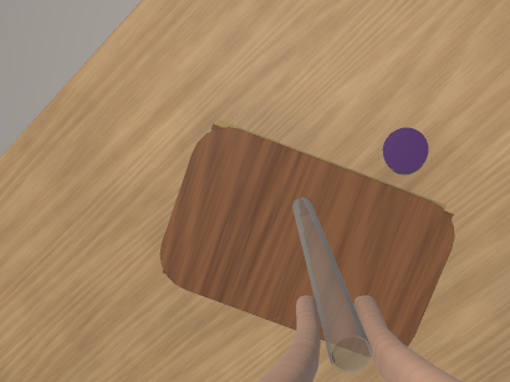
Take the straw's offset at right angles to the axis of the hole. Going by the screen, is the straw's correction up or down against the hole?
The correction is down on the screen.
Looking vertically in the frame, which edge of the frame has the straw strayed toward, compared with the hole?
The top edge
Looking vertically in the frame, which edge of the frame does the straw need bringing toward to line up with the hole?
The bottom edge
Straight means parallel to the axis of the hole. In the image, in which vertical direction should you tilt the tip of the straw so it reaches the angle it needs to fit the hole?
Down
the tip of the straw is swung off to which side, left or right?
left
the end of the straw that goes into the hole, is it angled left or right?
left
